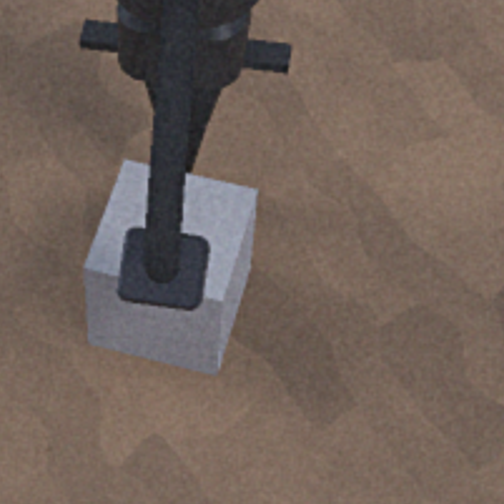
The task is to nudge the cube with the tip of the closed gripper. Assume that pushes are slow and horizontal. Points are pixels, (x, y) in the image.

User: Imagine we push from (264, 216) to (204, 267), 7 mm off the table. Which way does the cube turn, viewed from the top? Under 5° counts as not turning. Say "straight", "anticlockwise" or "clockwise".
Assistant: straight
